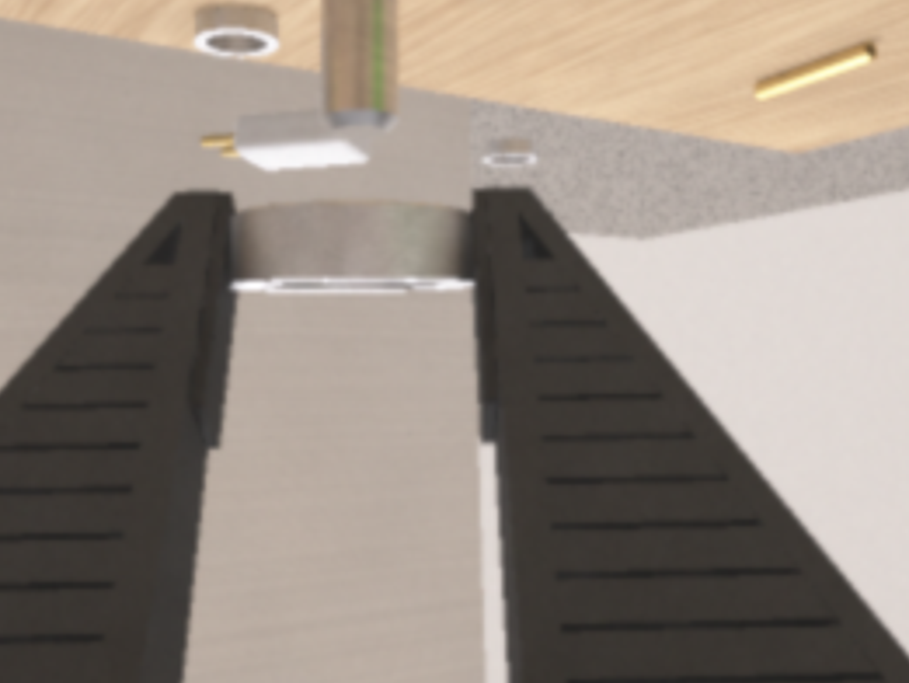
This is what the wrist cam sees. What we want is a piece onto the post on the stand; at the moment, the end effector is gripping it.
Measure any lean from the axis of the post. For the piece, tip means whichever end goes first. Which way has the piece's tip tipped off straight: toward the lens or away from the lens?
Toward the lens, by 3°.
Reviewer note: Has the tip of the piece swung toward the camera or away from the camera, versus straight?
The tip has swung 3° toward the camera.
